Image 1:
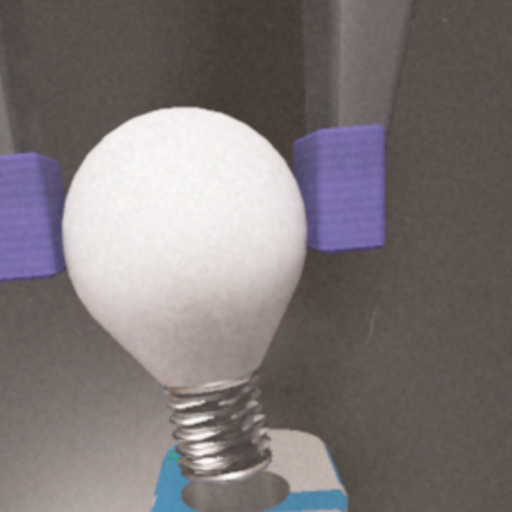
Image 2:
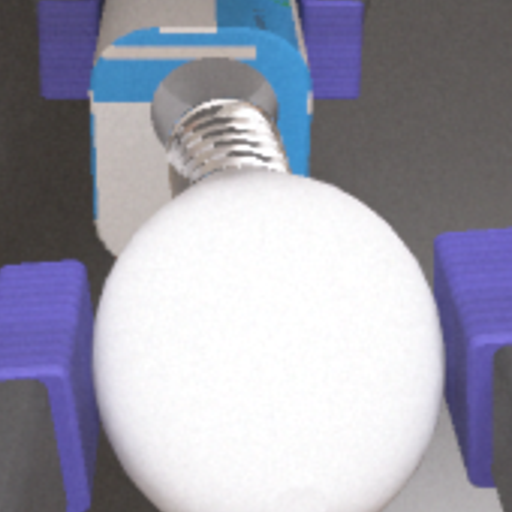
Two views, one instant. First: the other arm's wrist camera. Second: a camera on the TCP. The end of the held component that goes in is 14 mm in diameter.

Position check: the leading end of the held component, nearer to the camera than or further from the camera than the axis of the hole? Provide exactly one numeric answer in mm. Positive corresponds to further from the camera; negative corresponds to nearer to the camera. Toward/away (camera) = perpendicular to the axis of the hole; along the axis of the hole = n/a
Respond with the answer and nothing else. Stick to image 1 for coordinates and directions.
3

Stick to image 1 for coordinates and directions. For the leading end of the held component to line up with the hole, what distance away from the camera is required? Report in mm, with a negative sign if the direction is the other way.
-3

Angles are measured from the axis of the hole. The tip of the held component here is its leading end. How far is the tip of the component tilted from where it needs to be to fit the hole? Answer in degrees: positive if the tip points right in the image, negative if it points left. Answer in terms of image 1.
+5.7°

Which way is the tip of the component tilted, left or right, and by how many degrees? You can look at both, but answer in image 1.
Right, 5.7 degrees

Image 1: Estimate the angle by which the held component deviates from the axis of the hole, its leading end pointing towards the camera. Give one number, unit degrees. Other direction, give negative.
3.1

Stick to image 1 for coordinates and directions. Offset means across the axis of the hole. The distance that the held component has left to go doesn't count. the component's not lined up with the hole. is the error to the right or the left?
to the left
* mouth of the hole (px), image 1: (235, 490)
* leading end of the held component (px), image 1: (227, 466)
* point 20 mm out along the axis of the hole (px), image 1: (225, 352)
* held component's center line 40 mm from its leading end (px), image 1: (174, 181)
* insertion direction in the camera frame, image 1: [0.08, 0.96, 0.26]
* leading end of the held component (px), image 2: (222, 143)
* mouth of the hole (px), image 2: (214, 113)
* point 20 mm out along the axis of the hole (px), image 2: (217, 214)
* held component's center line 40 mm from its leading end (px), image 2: (280, 417)
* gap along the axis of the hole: 3 mm
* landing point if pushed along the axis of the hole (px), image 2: (222, 131)
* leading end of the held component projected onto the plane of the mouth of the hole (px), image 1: (228, 482)

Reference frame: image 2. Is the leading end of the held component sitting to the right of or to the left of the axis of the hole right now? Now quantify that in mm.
right, 1 mm

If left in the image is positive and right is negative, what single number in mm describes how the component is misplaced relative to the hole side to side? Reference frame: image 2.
-1 mm
